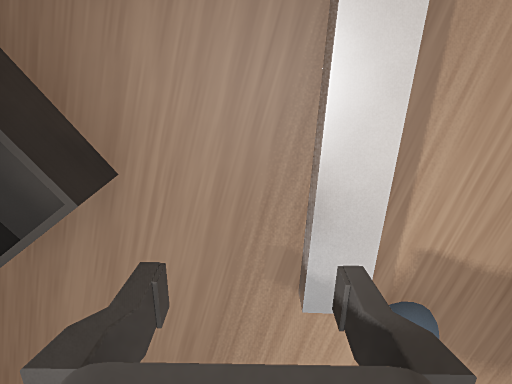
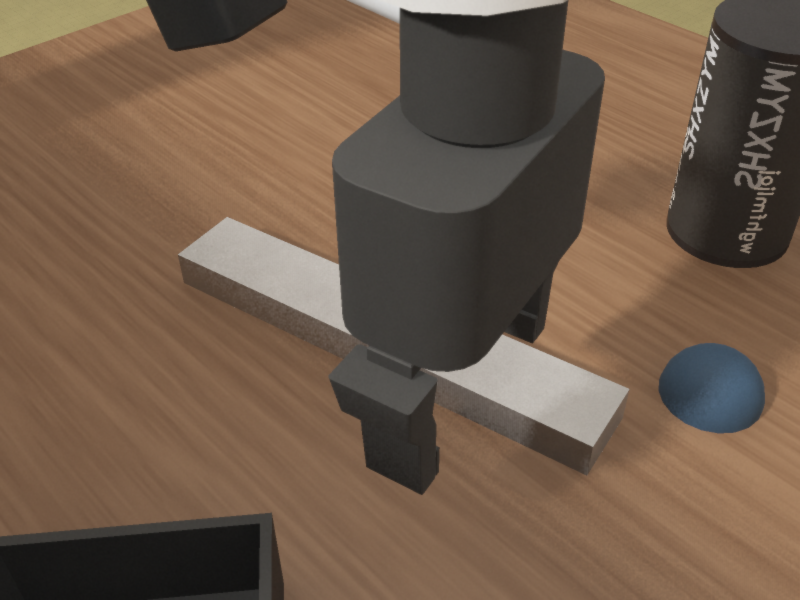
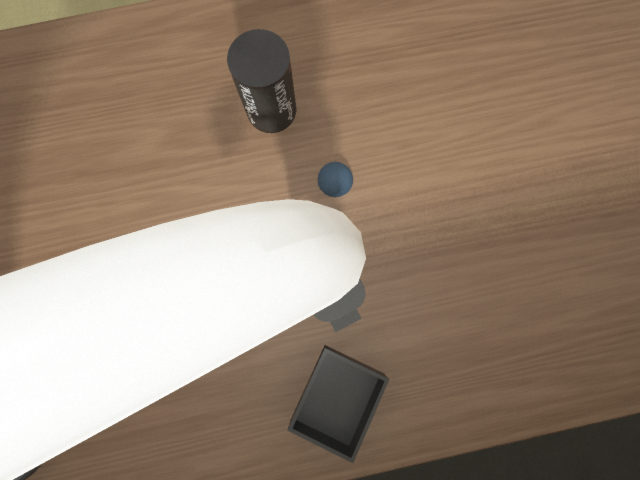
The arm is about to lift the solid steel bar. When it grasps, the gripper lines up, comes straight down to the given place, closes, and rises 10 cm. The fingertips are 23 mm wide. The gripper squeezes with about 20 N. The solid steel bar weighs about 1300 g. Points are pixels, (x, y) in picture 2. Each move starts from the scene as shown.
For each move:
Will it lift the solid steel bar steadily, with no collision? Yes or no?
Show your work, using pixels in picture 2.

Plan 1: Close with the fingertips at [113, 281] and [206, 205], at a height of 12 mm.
Way in: clear.
Between the pads: nothing. They close 9 mm to the side of it.
Answer: No

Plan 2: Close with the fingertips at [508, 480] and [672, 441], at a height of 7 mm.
Way in: clear.
The fingers overlap it by 12 mm from their tips.
They meet a corner or a slope.
That's too steep for friction to hold.
Answer: No

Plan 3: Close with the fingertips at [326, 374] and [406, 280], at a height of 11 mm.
Way in: clear.
The fingers overlap it by 8 mm from their tips.
Width at the pads: 38 mm
Once gripped, the pads press on it head-on.
Weight: about 1300 g
Center of mass: [385, 330], 8 mm horizontally from the middle of where it's gripped
The pads can hold that.
Answer: Yes

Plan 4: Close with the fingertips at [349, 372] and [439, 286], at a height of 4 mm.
Way in: clear.
The fingers overlap it by 15 mm from their tips.
Width at the pads: 37 mm
Once gripped, the pads press on it head-on.
Weight: about 1300 g
Center of mass: [385, 330], 1 mm horizontally from the middle of where it's gripped
The pads can hold that.
Answer: Yes

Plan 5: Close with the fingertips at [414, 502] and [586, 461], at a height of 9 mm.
Way in: a finger hits the solid steel bar at [582, 424].
Answer: No

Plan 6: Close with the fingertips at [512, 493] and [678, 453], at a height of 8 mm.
Way in: clear.
The fingers overlap it by 11 mm from their tips.
They meet a corner or a slope.
That's too steep for friction to hold.
Answer: No
